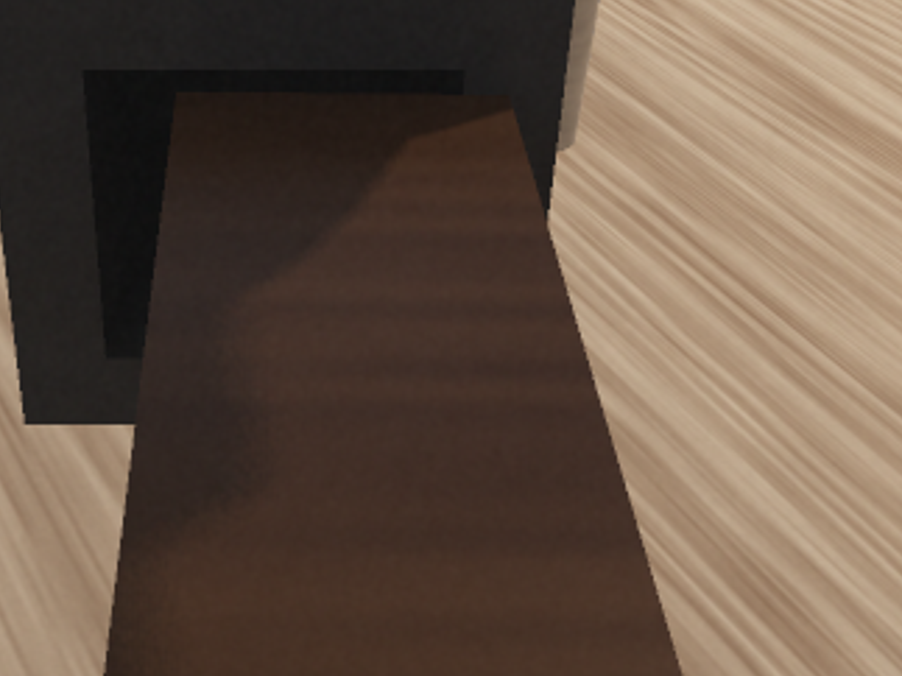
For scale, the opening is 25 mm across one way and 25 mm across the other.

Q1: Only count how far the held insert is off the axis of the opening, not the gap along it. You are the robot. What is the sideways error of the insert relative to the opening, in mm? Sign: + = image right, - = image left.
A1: +4.4 mm
